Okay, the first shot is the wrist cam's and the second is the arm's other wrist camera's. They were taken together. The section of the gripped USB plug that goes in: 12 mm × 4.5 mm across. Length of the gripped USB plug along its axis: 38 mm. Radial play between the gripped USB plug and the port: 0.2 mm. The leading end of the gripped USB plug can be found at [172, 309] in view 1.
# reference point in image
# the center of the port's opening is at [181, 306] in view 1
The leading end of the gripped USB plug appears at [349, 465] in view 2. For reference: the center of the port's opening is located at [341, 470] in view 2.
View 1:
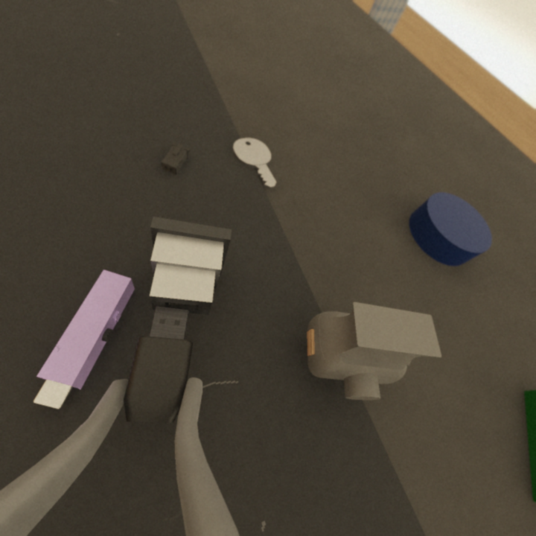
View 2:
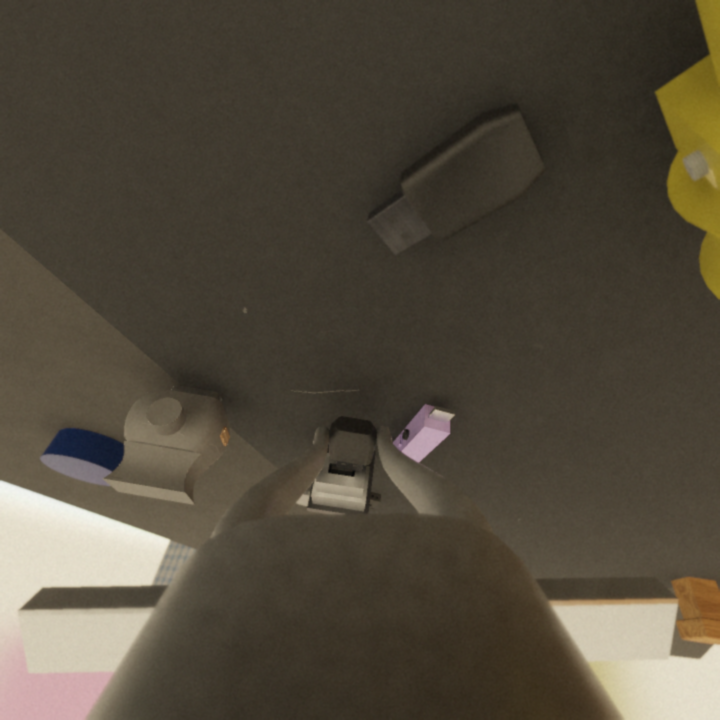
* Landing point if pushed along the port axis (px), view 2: [349, 465]
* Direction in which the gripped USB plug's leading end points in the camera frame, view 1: [0.02, -0.87, 0.48]
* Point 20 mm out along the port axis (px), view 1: [172, 360]
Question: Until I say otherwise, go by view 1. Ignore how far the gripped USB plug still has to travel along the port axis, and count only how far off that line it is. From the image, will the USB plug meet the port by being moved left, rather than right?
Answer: No
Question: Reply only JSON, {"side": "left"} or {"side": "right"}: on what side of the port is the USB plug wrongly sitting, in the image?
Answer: {"side": "left"}
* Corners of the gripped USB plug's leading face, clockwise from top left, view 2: [337, 458], [363, 462], [361, 471], [335, 467]
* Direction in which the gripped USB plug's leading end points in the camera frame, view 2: [-0.07, 0.62, 0.78]
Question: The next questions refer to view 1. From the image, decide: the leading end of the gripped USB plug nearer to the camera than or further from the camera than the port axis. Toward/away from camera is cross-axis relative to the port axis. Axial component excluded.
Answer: Further
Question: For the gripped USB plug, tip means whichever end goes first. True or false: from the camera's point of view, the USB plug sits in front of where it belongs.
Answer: False
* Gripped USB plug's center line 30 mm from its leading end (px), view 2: [353, 435]
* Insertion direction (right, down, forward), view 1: [0.00, -0.87, 0.48]
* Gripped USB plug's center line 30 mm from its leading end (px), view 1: [156, 394]
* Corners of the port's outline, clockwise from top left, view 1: [164, 302], [198, 305], [197, 309], [164, 306]
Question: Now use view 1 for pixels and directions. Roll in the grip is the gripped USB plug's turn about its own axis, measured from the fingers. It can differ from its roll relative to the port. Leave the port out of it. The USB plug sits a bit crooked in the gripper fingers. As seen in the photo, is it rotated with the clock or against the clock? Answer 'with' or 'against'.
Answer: with
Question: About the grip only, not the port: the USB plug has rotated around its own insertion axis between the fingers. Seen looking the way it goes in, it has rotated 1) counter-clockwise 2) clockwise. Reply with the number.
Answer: 2
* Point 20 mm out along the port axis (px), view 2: [342, 451]
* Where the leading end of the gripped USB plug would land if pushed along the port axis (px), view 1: [173, 307]
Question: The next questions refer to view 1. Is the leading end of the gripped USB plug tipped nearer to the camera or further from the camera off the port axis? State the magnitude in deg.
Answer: 0 degrees
